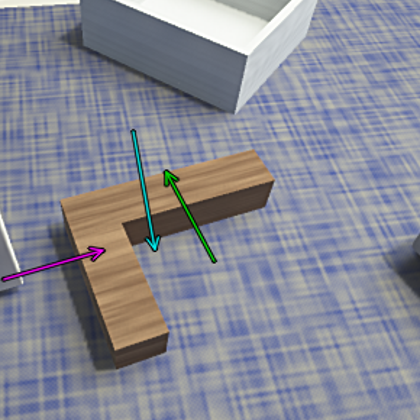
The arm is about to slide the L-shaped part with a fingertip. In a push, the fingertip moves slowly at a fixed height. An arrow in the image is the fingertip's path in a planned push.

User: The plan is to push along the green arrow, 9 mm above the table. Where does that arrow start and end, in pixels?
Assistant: From (214, 261) to (166, 172)

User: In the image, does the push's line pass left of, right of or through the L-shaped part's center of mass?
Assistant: Right of it

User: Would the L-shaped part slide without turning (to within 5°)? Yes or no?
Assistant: No
